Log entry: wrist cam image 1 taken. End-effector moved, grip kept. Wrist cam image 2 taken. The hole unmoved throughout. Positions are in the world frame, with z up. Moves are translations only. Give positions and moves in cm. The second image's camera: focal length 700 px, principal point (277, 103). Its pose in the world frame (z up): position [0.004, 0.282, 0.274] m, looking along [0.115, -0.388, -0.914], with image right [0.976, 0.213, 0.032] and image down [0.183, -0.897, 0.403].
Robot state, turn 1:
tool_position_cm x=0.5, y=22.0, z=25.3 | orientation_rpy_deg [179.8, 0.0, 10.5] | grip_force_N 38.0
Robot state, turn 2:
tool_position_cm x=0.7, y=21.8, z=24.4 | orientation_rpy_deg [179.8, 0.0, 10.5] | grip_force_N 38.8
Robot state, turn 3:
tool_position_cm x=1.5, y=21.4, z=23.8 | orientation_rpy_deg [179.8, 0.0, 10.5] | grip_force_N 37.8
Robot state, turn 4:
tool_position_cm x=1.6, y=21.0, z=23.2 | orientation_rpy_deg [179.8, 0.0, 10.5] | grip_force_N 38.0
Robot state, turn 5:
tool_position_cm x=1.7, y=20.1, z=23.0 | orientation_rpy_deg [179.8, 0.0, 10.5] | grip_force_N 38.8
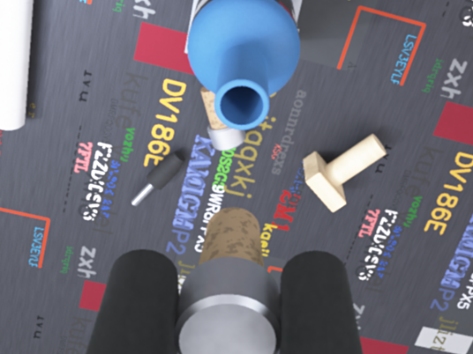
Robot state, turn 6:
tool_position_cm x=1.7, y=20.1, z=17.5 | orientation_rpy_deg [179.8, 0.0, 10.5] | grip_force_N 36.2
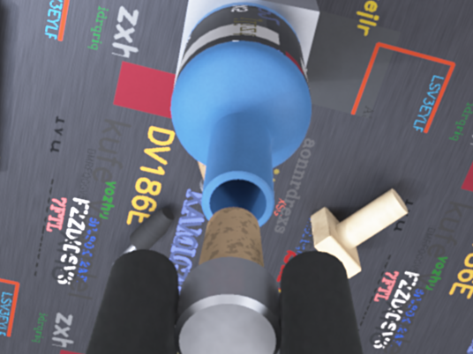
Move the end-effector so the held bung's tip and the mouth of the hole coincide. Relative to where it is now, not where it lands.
x=0.1, y=-0.4, z=-1.6
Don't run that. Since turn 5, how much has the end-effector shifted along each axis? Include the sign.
x=0.0, y=0.0, z=-5.5
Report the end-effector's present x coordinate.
1.7
